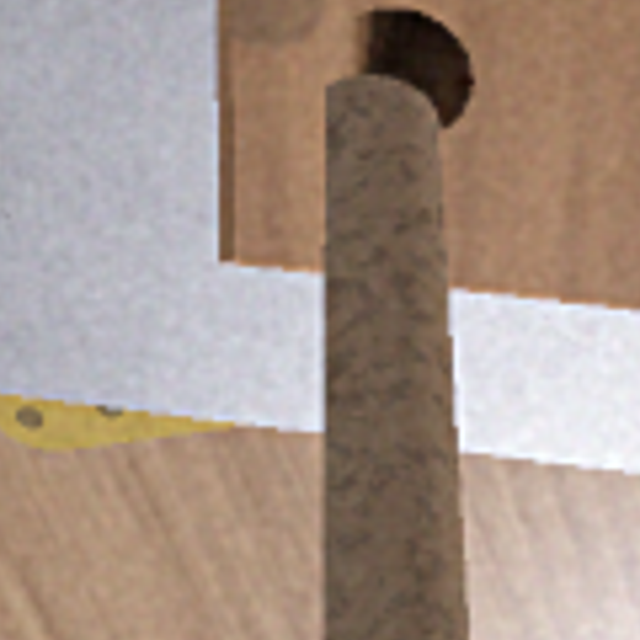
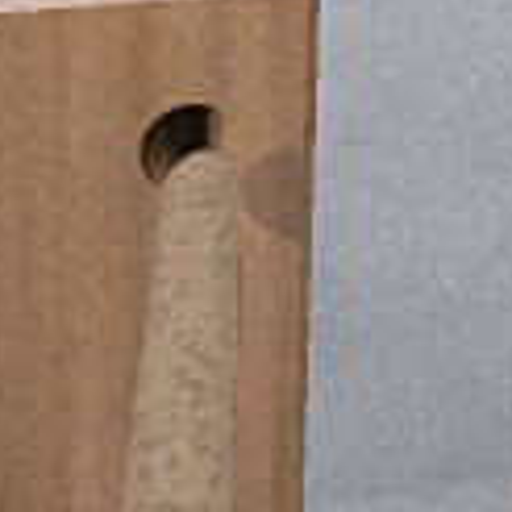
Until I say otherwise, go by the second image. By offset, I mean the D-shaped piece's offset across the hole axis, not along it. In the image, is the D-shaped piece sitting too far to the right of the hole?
Yes
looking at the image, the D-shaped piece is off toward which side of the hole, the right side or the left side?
the right side
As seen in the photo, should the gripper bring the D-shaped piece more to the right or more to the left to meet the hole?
It should bring it more to the left.
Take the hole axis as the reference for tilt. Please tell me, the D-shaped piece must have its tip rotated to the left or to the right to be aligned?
To the left.
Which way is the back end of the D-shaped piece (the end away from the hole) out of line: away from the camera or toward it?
Toward it
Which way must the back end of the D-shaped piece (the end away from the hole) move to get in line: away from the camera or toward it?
Away from the camera
